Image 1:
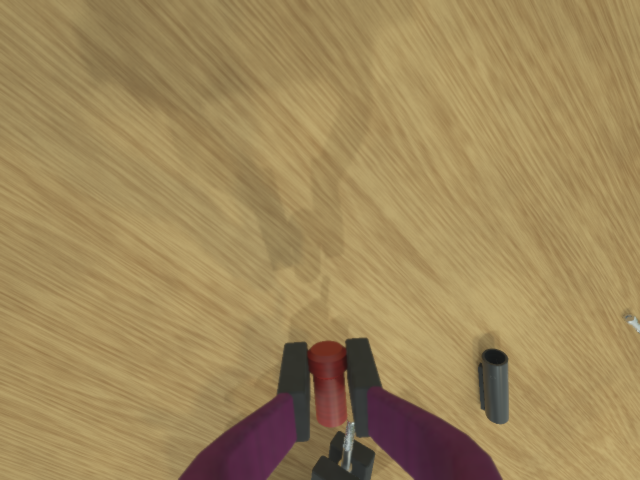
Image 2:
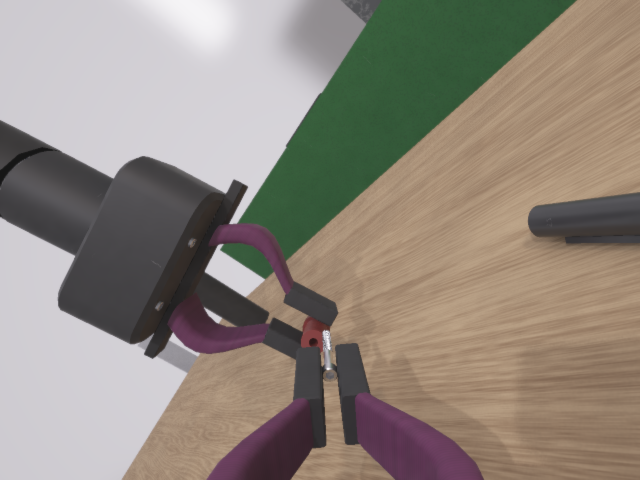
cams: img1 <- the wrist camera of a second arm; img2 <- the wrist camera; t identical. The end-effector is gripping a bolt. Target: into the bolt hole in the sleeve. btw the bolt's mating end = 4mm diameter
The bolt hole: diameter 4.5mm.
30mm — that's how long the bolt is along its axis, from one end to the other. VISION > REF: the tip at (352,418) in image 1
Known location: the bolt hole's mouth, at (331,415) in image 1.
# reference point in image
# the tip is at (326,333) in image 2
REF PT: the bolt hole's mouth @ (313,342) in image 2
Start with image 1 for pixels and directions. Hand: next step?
Tilt the bolt's back end 9.1° right and 9.7° toward the camera, pivoting on its tip. Shift the bolt 0.8 cm left and 0.3 cm toward the camera. Then guide it straight in.
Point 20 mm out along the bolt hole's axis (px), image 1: (335,459)
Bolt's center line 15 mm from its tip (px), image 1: (348,445)
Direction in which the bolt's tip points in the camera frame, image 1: [0.08, -0.94, -0.32]
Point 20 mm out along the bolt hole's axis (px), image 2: (309,358)
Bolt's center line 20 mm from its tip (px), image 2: (328,359)
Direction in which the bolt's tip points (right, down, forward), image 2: [-0.03, -0.24, 0.97]
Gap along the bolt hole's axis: 0.4 cm
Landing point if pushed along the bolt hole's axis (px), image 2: (326,330)
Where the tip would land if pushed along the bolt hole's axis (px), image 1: (351,409)
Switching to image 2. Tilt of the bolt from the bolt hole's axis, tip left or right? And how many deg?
6.3° left
